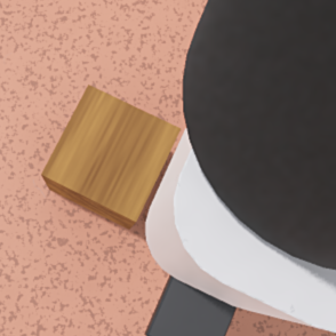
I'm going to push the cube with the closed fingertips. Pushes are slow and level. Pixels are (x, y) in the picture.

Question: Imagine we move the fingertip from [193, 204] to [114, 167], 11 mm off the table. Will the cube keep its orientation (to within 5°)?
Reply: Yes.
